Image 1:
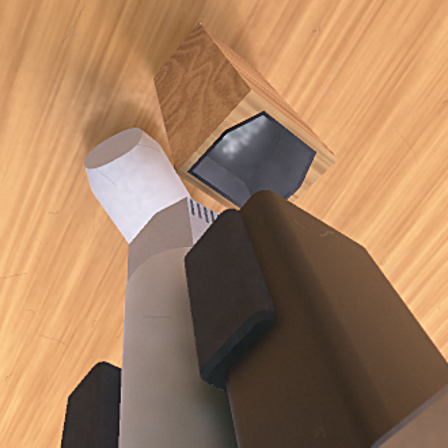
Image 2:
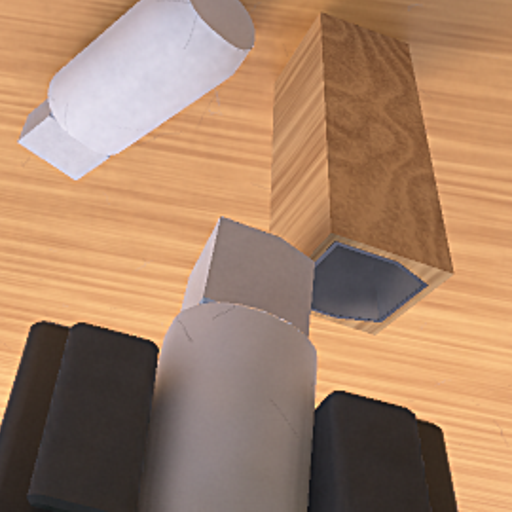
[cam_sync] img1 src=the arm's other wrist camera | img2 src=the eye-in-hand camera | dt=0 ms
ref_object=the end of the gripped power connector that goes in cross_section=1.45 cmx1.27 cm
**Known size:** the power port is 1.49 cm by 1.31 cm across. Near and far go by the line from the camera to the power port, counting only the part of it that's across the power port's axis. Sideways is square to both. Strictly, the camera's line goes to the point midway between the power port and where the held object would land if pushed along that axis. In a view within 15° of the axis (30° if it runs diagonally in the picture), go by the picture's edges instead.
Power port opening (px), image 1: (257, 166)
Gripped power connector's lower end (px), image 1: (189, 237)
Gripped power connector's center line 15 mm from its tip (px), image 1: (199, 316)
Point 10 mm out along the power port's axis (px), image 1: (277, 202)
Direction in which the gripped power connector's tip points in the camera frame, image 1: [0.00, -0.50, 0.87]
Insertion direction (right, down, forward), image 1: [-0.05, -0.43, 0.90]
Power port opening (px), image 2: (354, 288)
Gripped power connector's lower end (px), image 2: (251, 263)
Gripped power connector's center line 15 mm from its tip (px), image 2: (233, 376)
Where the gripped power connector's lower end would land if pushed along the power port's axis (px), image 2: (252, 248)
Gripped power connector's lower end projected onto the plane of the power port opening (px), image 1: (187, 229)
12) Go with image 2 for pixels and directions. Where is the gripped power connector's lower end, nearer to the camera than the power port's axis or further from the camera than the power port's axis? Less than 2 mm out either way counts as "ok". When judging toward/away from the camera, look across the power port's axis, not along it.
Nearer
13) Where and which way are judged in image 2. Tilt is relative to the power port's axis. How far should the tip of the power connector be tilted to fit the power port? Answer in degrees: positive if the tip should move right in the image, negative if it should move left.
-5.1°
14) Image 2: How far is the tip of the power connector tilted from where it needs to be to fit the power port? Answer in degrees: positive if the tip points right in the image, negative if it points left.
+5.1°
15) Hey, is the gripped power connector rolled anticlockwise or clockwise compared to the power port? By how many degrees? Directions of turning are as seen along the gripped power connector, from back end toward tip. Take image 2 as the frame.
Anticlockwise, 5.0°
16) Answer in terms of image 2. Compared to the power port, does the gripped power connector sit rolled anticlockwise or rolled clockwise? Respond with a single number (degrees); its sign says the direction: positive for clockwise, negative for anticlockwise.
-5.0
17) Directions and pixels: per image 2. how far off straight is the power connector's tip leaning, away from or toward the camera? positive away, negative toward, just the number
+2.2°
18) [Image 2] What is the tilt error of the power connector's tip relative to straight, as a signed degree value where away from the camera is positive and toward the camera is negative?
+2.2°
